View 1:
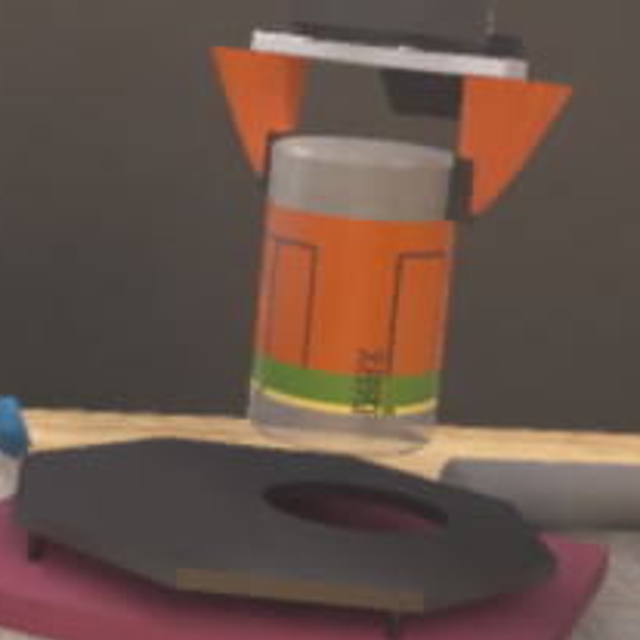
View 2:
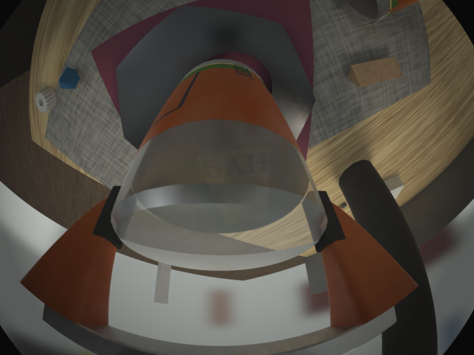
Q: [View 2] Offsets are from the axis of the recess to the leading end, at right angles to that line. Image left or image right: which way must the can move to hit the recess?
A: Image right
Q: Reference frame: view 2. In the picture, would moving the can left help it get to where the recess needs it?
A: No
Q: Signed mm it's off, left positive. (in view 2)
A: 8 mm
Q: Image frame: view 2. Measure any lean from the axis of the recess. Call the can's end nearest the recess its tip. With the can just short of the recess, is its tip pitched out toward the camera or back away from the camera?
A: Out toward the camera
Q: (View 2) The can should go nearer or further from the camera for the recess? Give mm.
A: Nearer, 2 mm.
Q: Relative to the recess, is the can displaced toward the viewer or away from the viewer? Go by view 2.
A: Away from the viewer
